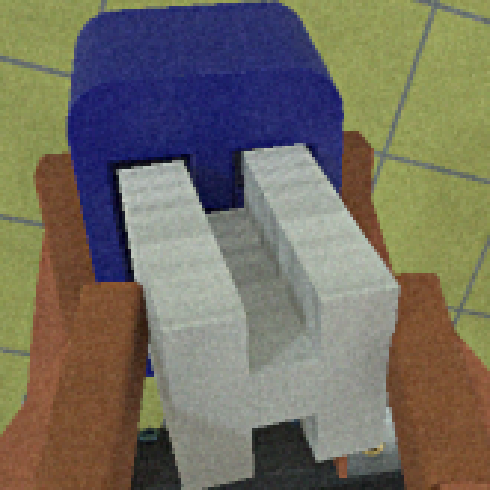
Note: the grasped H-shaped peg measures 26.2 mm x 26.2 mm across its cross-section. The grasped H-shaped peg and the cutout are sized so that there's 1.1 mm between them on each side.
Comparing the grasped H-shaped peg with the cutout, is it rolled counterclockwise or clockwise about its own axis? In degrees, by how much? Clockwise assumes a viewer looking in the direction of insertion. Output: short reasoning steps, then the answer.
Across its leading end, its midline runs from x=130, y=250 to x=302, y=221
Matched to the cutout, that would run from x=130, y=250 to x=302, y=221
So it's rolled about 0°
=> 0°
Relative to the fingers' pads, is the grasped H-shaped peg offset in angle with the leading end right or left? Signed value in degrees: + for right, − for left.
-14
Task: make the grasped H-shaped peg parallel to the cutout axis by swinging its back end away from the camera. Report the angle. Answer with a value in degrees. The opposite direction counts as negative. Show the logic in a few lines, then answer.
Leading end at x=218, y=236
30 mm back along its center line: x=273, y=368
If it were straight, that would be at x=242, y=373
The difference has a component of 2.3 px away from the camera
At about 6.03 px/mm, that's 2.3 / 6.03 = 0.4 mm
Its back end leans asin(0.4 / 30) = 1° that way, so its leading end points toward the camera
=> -1
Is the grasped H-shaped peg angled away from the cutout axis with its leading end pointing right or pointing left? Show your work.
Leading end at x=218, y=236
30 mm back along its center line: x=273, y=368
If it were straight, that would be at x=242, y=373
The difference has a component of 31.8 px right
At about 8.3 px/mm, that's 31.8 / 8.3 = 3.8 mm
Its back end leans asin(3.8 / 30) = 7° that way, so its leading end points left
=> Left
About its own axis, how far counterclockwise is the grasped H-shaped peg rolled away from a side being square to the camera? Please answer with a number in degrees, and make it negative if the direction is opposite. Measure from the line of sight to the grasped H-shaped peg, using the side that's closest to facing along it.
-16
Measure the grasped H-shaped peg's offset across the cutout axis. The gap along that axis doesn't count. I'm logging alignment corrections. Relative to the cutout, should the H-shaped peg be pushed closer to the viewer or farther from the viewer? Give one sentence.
It should be pushed farther from the viewer.
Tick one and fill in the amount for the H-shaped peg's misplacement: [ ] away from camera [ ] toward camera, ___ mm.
Toward camera, 2.3 mm
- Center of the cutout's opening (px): x=218, y=241
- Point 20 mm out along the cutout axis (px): x=232, y=323
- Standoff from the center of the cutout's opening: 2.2 mm
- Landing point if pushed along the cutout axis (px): x=216, y=228
